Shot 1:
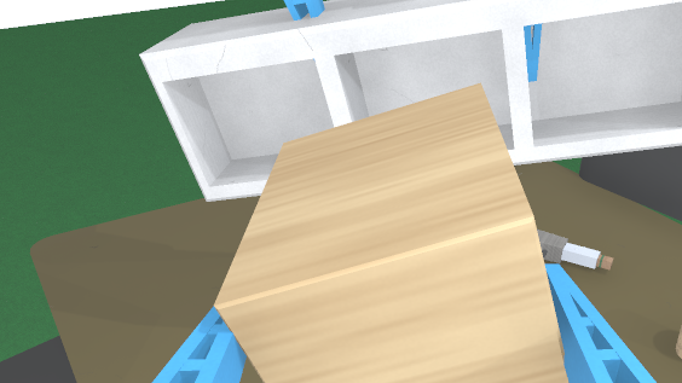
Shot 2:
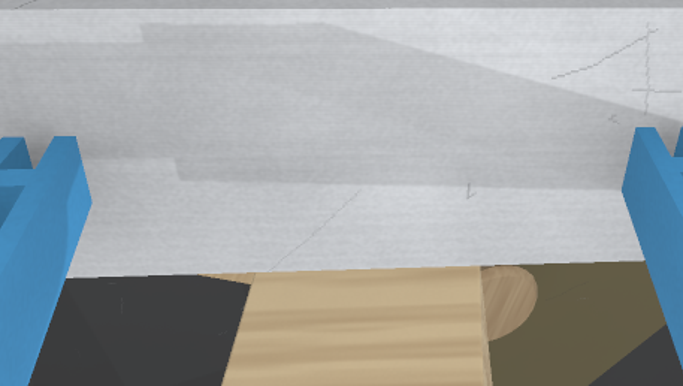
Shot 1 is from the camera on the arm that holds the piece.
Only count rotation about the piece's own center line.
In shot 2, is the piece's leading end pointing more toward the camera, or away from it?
Toward
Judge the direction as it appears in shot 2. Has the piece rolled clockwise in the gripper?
Yes
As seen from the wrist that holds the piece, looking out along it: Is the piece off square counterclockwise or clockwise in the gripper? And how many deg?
Counterclockwise, 17 deg
